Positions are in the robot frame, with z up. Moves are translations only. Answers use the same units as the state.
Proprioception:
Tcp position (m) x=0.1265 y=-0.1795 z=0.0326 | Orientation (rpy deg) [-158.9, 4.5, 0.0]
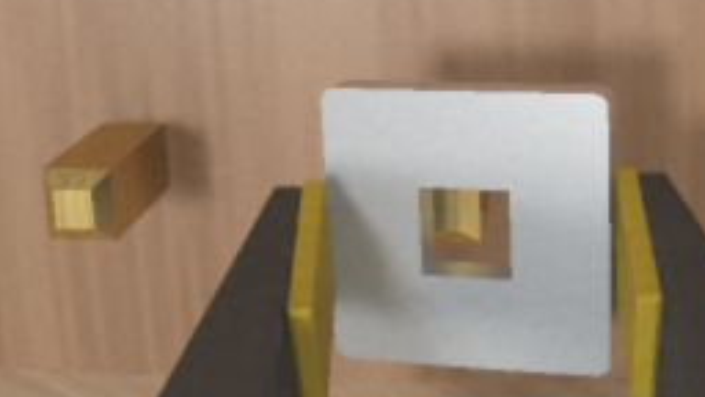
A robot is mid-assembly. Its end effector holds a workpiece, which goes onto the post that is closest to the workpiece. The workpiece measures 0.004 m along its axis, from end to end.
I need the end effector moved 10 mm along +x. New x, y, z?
x=0.1365 y=-0.1795 z=0.0326
